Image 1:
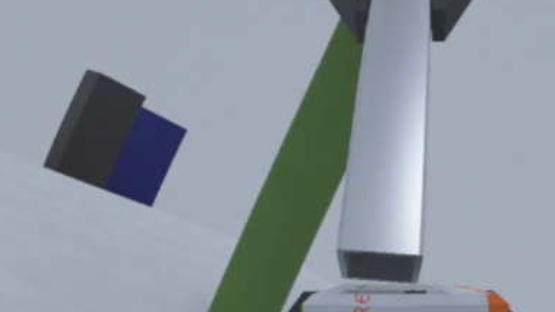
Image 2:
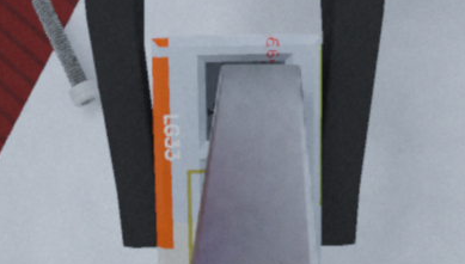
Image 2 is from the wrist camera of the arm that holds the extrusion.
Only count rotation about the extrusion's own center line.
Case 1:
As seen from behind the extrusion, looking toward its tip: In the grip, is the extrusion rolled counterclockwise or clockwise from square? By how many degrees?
3° counterclockwise
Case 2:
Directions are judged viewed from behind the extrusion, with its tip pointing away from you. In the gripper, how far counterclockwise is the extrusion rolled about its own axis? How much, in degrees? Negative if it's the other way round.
3
